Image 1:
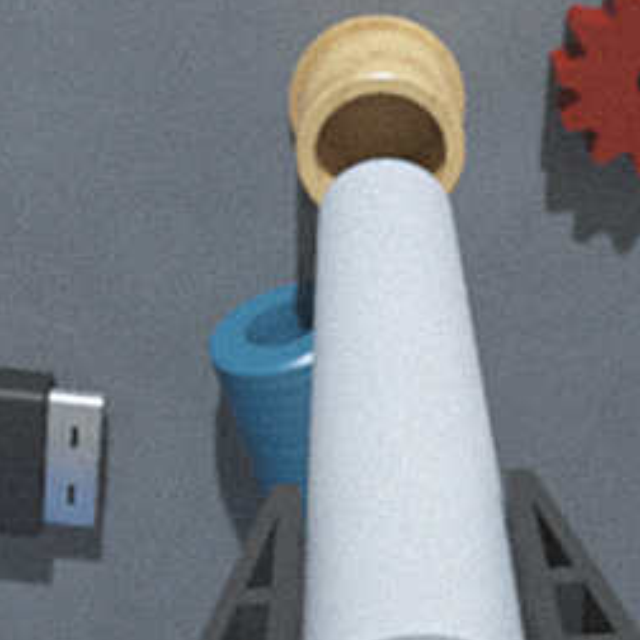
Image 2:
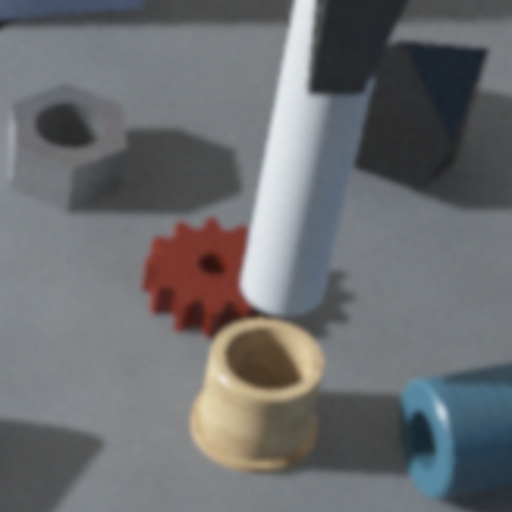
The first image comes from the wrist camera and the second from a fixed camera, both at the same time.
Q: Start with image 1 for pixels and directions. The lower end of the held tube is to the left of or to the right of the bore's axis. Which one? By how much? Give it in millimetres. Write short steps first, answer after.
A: Tip at [385, 221], bore at [380, 154]
Gap along the axis ≈ 26.1 mm
Pushed straight in, it lands at [380, 154]
Its miss has a component of 0.0 px to the right
Scale that way ≈ 5.8 px/mm
Offset = 0.0 / 5.8 = 0.0 mm
So: 0.0 mm
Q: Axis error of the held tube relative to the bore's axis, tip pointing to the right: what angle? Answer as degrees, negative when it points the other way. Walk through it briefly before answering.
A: Tip at [385, 221]
50 mm back along its center line: [397, 408]
If it were straight, that would be at [397, 408]
The difference has a component of 0.0 px to the right
At about 8.45 px/mm, that's 0.0 / 8.45 = 0.0 mm
Its rear end leans asin(0.0 / 50) = 0° that way
So: 0
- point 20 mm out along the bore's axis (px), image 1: [384, 204]
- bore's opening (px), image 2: [268, 358]
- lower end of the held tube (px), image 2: [283, 286]
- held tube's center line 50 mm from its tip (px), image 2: [315, 135]
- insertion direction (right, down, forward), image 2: [-0.02, 0.63, 0.77]
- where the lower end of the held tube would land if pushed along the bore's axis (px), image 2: [268, 358]
